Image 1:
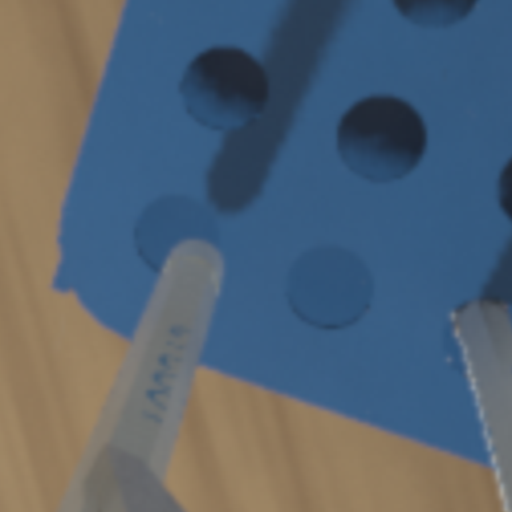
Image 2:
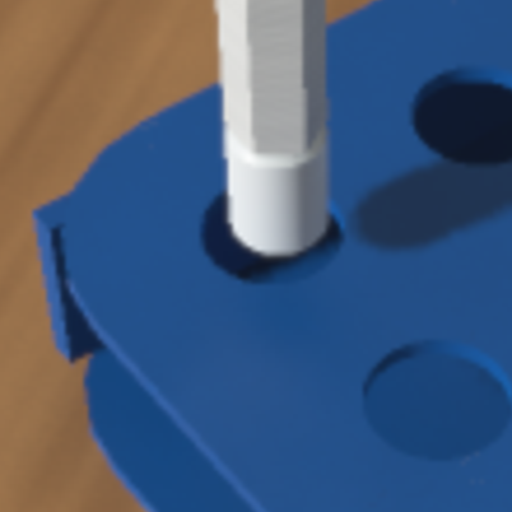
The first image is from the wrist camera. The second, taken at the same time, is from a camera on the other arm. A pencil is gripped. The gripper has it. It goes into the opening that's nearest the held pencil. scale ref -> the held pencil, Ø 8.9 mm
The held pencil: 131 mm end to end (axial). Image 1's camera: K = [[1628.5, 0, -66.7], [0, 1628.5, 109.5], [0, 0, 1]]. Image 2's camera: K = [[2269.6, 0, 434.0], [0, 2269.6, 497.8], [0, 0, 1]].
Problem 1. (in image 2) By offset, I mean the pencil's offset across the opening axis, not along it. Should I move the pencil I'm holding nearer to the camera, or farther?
I should move it farther.
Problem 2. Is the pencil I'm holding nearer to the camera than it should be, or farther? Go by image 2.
It's nearer than it should be.
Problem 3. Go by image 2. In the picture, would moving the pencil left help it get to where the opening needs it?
Yes
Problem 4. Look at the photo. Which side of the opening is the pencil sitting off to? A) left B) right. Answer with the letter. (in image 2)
B
